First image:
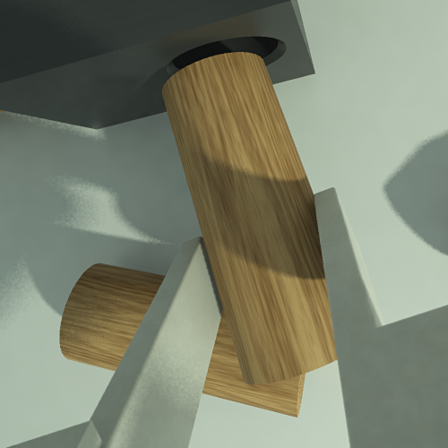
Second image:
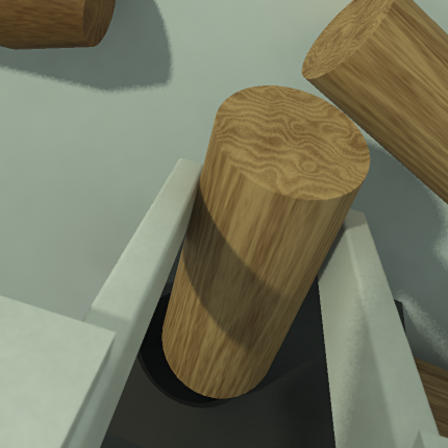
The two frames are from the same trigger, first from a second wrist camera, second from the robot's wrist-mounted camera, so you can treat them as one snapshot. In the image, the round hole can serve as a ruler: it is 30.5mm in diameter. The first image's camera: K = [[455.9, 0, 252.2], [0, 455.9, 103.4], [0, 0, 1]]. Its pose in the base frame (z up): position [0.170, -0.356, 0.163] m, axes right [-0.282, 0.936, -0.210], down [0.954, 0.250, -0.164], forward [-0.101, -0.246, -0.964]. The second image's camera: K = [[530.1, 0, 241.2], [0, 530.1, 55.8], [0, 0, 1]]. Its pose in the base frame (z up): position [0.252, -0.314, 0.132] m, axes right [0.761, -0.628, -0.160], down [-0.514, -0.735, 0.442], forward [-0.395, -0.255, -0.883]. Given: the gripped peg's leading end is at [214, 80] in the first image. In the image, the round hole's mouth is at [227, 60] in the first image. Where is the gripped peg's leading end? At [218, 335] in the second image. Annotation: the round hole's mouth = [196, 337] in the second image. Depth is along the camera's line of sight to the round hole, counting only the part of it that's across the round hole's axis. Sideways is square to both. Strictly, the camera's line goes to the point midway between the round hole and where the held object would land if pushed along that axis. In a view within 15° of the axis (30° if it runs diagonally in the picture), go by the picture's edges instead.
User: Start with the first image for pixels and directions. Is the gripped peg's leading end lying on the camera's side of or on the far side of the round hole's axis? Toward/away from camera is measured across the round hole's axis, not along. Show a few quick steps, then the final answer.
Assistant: The first image: tip at [214, 80], round hole at [227, 60]
The second image: tip at [218, 335], round hole at [196, 337]
Let g be the gap along the axis, d the offset away from the first image's camera, and s the offset to the right in the first image
s ≈ -4.8 mm
In the first image it looks 4.6 mm out along the axis: 0.95 g + 0.31 d + 0.01 s = 4.6
In the second image it looks 3.5 mm out along the axis: 0.58 g + 0.82 d - 0.02 s = 3.5
Solving: g = 4.6 mm, d = 0.9 mm
Final answer: Far side
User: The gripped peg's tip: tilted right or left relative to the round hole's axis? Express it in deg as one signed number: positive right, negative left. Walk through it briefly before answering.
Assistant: Tip at [214, 80]
50 mm back along its center line: [272, 256]
If it were straight, that would be at [249, 261]
The difference has a component of 23.1 px right
At about 3.93 px/mm, that's 23.1 / 3.93 = 5.9 mm
Its tail end leans asin(5.9 / 50) = 7° that way, so its tip points left
Final answer: -7
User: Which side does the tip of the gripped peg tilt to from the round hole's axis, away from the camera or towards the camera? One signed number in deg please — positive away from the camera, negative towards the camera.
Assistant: 7
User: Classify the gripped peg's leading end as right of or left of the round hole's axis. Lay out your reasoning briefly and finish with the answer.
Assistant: Tip at [214, 80], round hole at [227, 60]
Gap along the axis ≈ 4.6 mm
Pushed straight in, it lands at [211, 64]
Its miss has a component of 16.7 px left
Scale that way ≈ 3.51 px/mm
Offset = 16.7 / 3.51 = 4.8 mm
Final answer: Left
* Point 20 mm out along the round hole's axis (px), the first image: [241, 128]
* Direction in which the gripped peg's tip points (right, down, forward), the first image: [-0.32, -0.89, 0.32]
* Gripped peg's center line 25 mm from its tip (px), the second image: [238, 282]
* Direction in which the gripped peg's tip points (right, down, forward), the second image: [-0.21, 0.81, 0.55]
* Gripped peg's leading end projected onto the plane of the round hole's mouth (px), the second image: [213, 345]
